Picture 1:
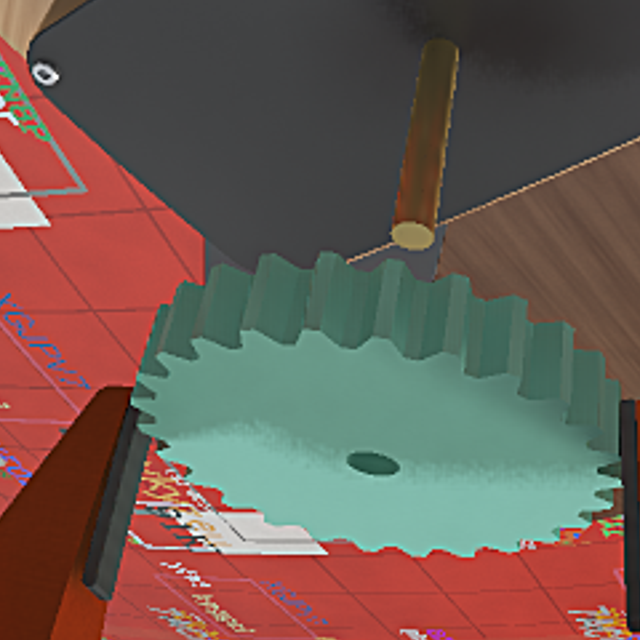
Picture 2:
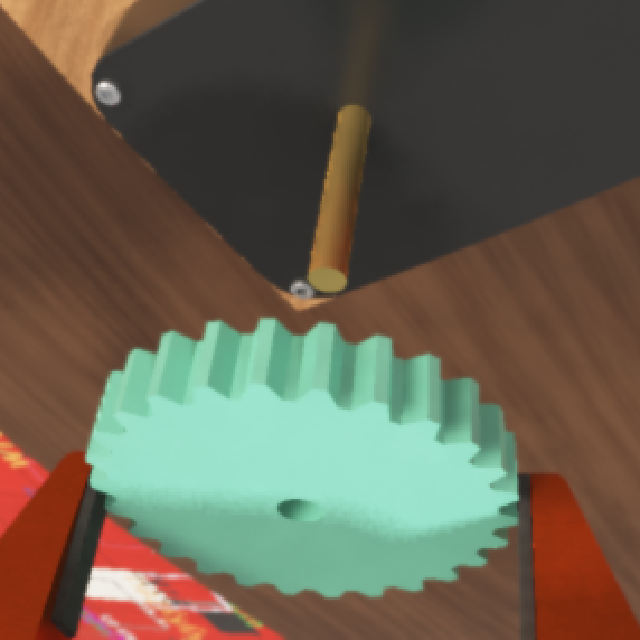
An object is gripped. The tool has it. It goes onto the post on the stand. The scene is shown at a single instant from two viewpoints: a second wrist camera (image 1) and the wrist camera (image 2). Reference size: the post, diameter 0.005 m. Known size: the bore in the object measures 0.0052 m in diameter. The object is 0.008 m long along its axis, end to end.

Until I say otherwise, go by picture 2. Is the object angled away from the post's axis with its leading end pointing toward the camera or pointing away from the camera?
Away
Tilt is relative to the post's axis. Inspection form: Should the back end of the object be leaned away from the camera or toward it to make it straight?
The back end should be leaned 1.9° away from the camera.
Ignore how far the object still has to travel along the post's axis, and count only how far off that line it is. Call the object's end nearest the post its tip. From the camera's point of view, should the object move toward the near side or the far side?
Toward the near side.
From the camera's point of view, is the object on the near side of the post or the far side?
The far side.
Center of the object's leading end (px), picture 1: [383, 394]
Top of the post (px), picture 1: [412, 236]
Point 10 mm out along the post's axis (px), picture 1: [402, 304]
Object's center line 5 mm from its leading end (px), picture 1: [377, 436]
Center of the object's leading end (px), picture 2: [306, 451]
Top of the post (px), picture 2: [327, 279]
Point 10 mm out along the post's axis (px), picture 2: [317, 340]
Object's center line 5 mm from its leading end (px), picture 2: [302, 487]
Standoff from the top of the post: 24.0 mm
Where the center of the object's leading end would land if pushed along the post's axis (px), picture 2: [329, 295]
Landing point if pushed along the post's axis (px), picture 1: [409, 218]
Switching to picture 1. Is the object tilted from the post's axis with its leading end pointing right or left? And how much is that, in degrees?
Right, 1.3 degrees
